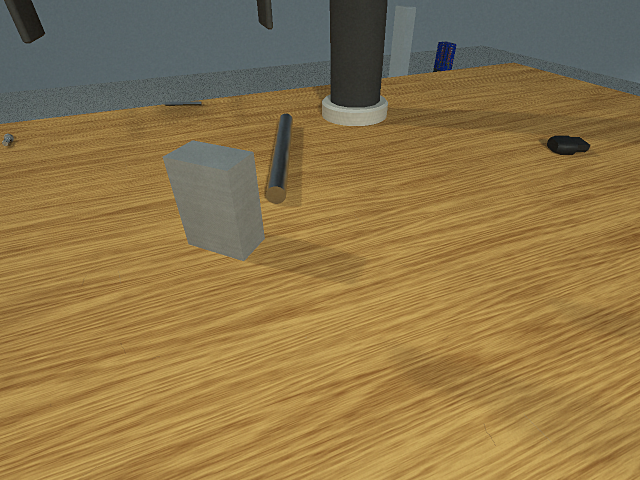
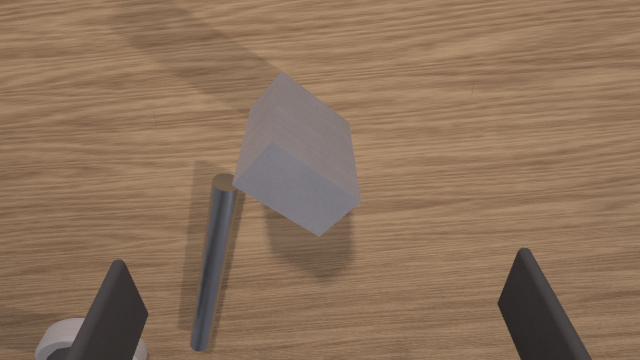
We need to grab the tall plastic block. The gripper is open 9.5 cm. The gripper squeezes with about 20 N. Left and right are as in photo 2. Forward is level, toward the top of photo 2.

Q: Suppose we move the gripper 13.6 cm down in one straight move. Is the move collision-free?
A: Yes

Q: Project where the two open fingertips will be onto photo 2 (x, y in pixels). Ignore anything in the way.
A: (224, 73) and (407, 68)

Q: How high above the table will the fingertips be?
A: 0.9 cm
